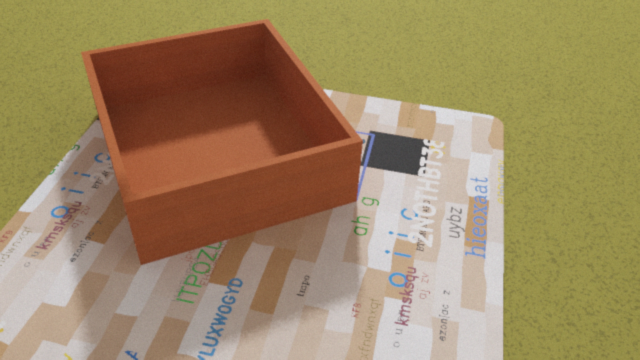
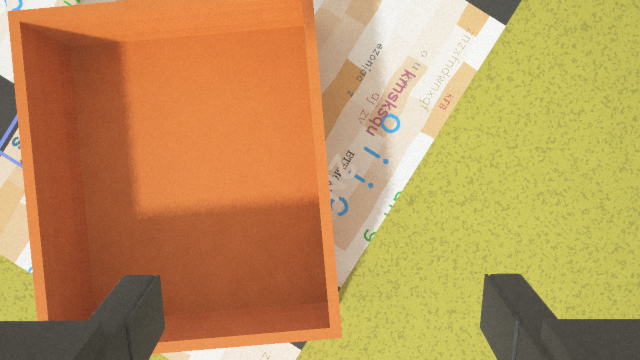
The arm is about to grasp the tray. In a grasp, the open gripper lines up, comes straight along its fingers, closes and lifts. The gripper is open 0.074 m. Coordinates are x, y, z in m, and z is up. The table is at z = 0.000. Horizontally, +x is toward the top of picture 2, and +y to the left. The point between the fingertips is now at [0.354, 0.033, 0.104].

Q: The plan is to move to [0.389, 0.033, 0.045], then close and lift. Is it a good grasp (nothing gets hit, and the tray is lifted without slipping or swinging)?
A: No.

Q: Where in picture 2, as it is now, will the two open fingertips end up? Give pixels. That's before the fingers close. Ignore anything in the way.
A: [215, 157] and [429, 156]

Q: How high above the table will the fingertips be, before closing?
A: 0.045 m
